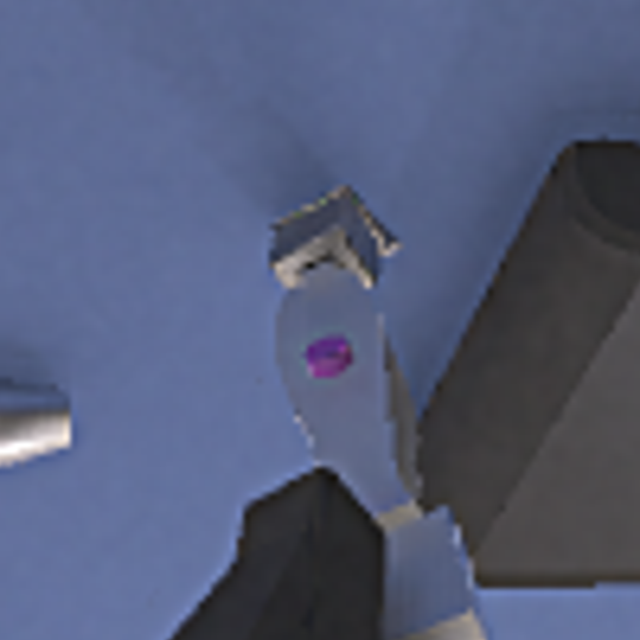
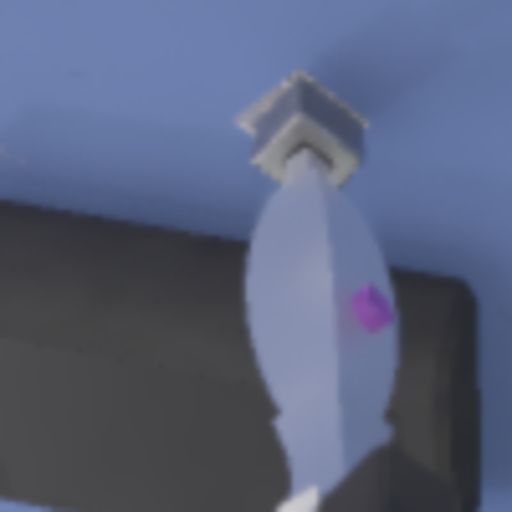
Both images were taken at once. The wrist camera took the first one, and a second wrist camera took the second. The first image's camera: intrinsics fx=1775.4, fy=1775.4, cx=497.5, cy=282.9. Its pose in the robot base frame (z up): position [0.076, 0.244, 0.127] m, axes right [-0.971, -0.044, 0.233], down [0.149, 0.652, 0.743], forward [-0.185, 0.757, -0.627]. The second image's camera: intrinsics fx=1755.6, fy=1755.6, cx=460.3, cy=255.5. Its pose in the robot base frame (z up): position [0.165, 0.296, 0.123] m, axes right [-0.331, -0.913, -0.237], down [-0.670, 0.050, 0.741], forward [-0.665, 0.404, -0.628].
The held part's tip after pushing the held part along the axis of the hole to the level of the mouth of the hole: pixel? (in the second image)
(308, 163)
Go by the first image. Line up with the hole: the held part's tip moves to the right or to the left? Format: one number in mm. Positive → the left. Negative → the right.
0.0
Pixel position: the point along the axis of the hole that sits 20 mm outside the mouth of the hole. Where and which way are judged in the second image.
(309, 263)
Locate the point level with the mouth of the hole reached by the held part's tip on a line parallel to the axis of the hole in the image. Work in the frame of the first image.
(322, 274)
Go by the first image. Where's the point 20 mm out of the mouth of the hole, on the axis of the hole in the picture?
(305, 369)
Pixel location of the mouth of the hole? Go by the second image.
(308, 163)
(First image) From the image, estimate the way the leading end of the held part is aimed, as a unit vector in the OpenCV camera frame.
[-0.19, -0.44, 0.88]
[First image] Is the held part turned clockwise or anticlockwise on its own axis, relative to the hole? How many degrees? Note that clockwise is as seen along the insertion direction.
Unclear from this view: somewhere between 26° clockwise and 7° anticlockwise. I'd look again from closer, or from another side.
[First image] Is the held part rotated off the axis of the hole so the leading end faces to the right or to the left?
left
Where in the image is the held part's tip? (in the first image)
(321, 277)
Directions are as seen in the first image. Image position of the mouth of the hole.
(322, 274)
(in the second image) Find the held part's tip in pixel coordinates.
(308, 165)
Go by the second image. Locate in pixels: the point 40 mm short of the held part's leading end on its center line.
(336, 456)
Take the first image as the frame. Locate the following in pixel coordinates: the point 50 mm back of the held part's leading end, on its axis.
(387, 563)
